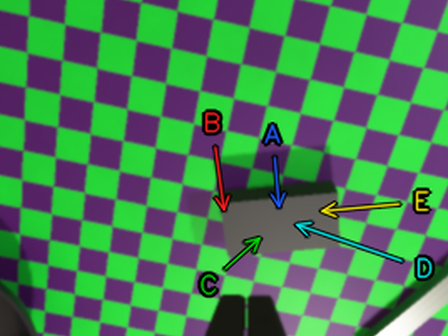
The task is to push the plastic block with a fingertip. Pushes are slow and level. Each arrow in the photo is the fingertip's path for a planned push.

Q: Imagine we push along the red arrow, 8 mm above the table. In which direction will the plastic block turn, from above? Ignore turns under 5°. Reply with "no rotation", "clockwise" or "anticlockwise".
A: anticlockwise
